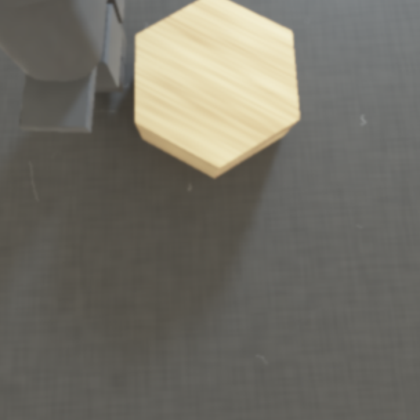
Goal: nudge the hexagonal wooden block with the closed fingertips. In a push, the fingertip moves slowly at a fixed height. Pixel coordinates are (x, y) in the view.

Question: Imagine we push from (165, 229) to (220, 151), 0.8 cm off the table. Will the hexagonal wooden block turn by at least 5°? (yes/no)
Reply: yes
